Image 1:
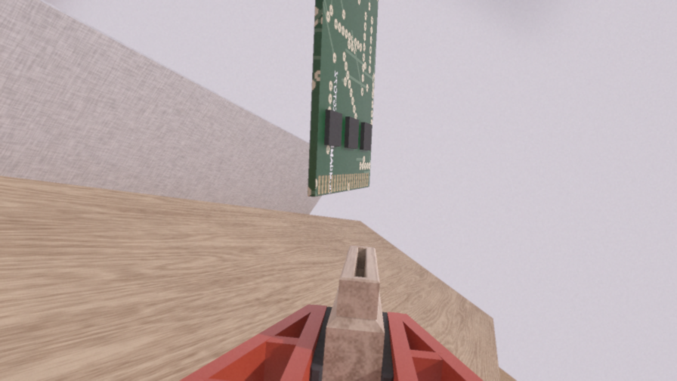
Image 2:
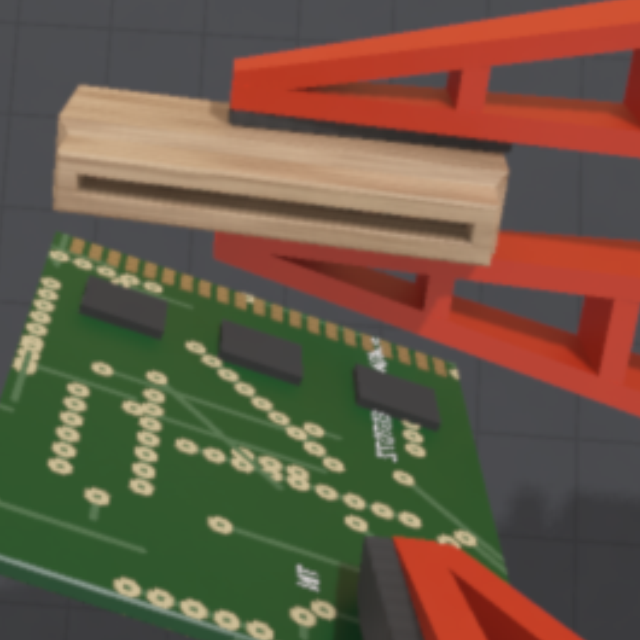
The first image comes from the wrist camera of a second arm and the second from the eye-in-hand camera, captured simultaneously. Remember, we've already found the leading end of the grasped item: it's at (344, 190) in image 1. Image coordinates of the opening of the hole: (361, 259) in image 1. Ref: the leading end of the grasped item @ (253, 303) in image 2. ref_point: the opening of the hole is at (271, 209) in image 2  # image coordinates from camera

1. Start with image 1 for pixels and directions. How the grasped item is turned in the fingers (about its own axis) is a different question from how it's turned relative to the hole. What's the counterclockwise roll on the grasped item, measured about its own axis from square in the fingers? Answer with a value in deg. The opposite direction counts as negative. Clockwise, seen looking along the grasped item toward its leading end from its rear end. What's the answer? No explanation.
-13.3
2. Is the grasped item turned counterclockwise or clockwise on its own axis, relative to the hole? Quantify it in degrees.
13.3 degrees clockwise
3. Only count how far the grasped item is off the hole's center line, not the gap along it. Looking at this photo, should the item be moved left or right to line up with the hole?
It should be moved right.
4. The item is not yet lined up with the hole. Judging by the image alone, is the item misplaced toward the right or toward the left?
Toward the left
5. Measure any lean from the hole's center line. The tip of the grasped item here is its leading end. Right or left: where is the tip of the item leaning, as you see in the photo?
right
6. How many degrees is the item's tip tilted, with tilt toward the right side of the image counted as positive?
2.2°
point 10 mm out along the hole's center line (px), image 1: (364, 216)
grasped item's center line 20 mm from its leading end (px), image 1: (348, 104)
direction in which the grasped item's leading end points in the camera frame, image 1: [-0.04, 1.00, 0.06]
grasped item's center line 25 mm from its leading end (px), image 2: (251, 421)
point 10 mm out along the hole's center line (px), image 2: (266, 239)
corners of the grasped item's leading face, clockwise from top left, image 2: (59, 231), (452, 362), (446, 375), (54, 244)
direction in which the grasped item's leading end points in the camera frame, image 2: [0.09, -0.35, 0.93]
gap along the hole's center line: 15.5 mm
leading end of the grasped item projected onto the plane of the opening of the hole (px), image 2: (262, 251)
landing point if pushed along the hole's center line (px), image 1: (338, 256)
